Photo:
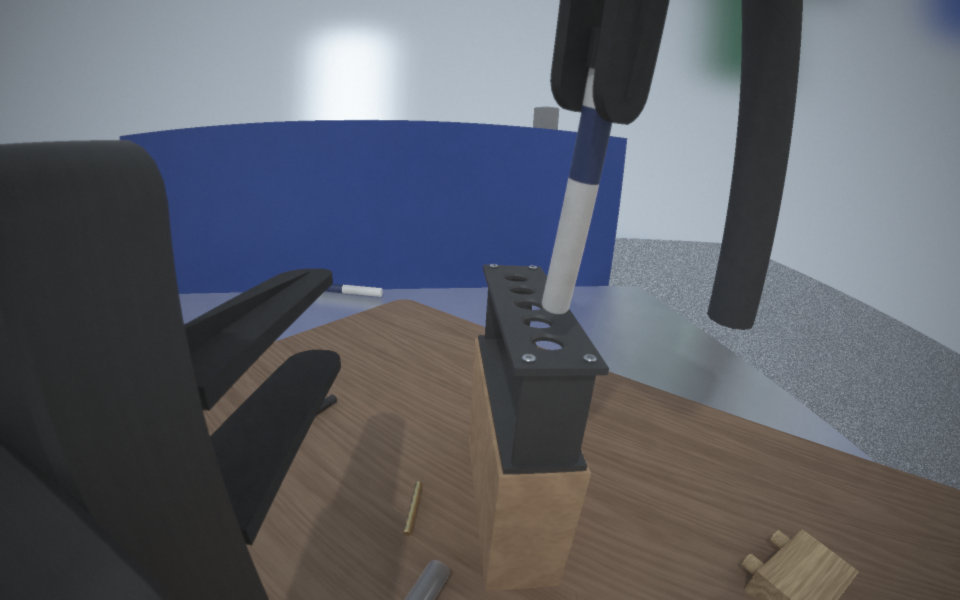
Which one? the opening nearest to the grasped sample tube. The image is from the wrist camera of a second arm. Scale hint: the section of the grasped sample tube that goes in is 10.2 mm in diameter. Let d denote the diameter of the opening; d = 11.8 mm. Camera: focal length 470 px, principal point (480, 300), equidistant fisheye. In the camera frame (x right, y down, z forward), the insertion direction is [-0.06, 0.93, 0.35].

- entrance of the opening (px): (547, 341)
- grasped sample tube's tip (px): (554, 307)
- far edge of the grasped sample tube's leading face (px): (555, 301)
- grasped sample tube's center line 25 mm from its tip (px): (569, 244)
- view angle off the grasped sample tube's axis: 62°
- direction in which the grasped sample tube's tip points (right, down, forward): [-0.13, 0.86, 0.49]
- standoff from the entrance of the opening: 12.7 mm
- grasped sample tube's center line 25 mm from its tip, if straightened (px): (562, 240)
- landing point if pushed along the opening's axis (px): (550, 338)
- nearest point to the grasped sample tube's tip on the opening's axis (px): (551, 309)
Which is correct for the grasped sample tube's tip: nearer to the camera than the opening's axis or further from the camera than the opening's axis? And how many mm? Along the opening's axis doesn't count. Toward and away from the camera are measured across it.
2.5 mm further
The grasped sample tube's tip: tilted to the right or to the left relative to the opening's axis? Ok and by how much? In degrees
6° left
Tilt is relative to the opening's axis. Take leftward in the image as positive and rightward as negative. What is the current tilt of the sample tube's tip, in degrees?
6°
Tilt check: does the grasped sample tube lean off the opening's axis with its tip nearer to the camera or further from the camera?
further
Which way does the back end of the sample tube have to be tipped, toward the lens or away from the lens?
Away from the lens
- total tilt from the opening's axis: 10°
